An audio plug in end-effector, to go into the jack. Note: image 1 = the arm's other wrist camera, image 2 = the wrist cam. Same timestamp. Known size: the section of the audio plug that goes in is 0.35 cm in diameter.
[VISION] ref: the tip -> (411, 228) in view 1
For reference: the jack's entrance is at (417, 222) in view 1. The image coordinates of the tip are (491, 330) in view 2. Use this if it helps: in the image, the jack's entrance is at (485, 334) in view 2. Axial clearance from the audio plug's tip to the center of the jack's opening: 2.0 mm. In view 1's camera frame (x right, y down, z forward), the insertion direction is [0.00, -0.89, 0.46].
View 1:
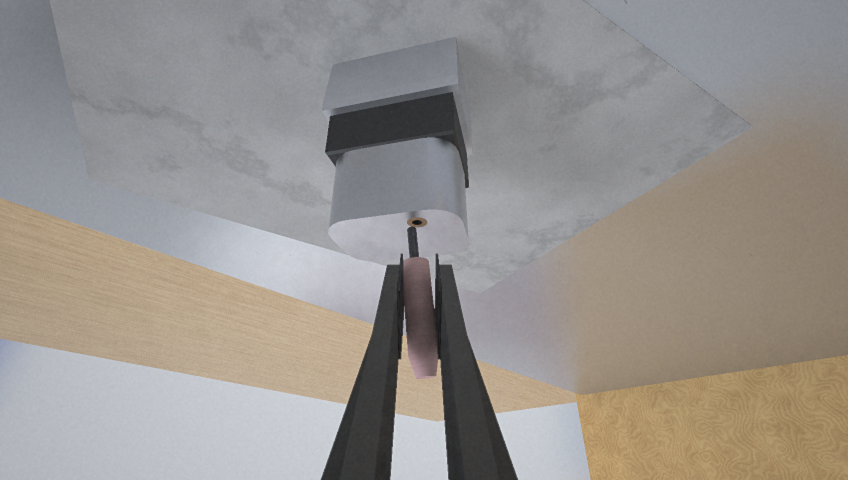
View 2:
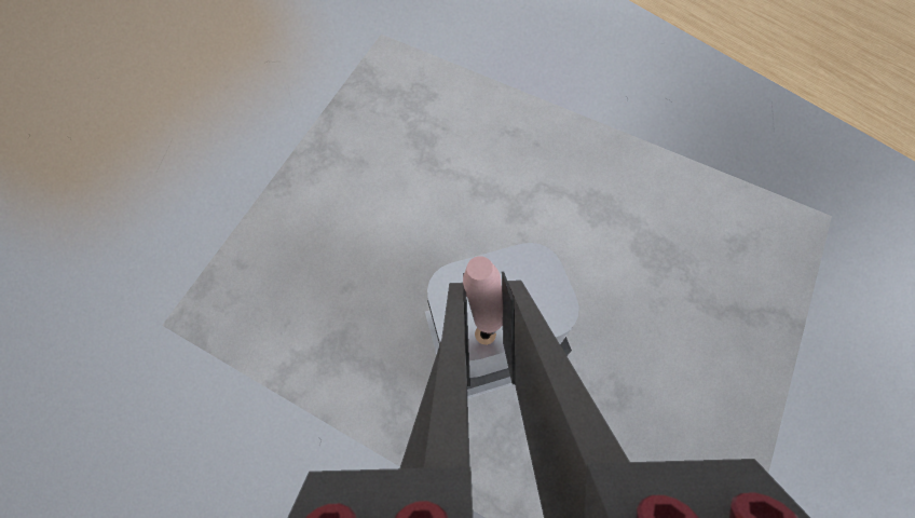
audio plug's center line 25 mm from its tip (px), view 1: (417, 292)
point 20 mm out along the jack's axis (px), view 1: (416, 272)
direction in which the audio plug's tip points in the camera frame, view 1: [-0.09, -0.89, 0.44]
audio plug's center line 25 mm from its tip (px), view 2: (486, 306)
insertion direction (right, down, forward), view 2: [0.04, 0.44, 0.90]
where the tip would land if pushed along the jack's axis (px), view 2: (491, 332)
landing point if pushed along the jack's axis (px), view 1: (411, 223)
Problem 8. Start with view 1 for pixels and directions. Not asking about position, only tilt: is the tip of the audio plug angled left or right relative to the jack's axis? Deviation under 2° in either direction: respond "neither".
left
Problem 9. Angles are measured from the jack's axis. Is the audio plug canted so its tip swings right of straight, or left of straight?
Left
